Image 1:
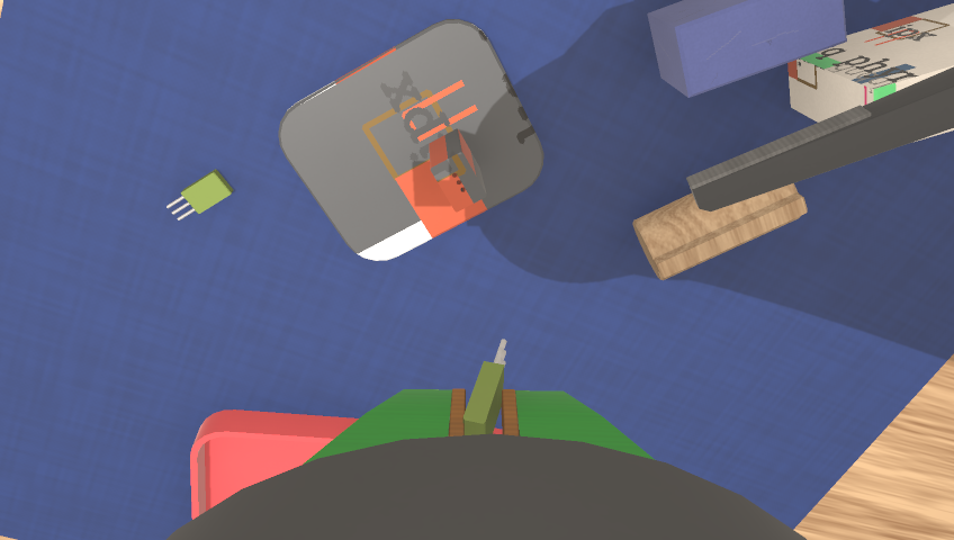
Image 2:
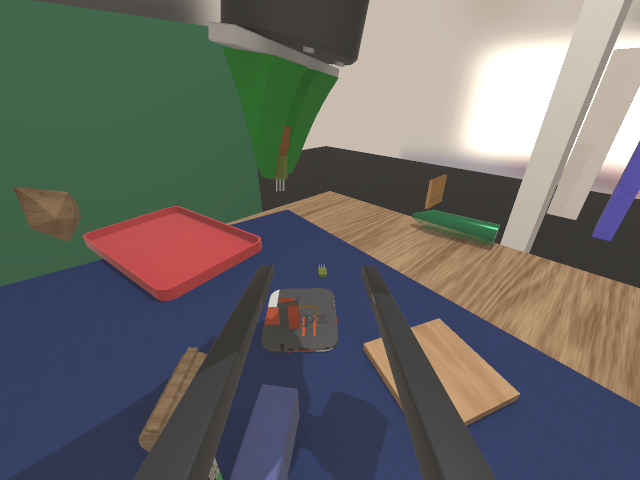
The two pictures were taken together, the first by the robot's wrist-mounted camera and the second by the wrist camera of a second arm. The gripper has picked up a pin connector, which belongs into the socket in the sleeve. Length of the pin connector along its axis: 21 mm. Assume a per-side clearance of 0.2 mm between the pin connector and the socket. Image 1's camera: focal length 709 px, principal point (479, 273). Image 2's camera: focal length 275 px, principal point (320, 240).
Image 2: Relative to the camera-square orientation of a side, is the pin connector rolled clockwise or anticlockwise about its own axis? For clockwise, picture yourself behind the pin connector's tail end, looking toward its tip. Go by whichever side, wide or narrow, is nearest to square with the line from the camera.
Clockwise
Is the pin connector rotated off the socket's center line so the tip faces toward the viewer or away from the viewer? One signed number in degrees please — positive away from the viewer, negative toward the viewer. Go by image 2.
-21
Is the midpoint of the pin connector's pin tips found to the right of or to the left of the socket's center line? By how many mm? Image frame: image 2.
0 mm
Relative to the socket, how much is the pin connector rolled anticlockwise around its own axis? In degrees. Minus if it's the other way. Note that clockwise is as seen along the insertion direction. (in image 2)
-29
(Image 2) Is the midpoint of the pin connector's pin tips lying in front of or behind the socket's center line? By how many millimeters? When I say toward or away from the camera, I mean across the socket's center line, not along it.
3 mm in front
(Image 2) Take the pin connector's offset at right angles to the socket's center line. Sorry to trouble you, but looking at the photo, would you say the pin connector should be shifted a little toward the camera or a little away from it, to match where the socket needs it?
away
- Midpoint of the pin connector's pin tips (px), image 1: (503, 351)
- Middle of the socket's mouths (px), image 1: (458, 182)
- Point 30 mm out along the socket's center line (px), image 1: (465, 224)
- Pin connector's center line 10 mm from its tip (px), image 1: (490, 391)
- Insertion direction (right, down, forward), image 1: [-0.08, -0.47, 0.88]
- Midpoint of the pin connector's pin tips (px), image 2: (280, 191)
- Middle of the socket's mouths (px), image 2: (288, 301)
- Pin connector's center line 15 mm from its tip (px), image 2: (280, 166)
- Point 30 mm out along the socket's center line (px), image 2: (286, 269)
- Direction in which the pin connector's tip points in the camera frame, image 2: [-0.01, 0.99, 0.13]
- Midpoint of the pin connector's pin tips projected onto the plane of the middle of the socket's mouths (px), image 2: (288, 304)
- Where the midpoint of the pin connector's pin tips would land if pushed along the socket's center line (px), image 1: (468, 177)
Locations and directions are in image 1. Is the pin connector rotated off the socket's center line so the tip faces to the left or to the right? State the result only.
Right
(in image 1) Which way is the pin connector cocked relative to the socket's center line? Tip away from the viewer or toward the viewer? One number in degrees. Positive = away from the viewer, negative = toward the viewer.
-5
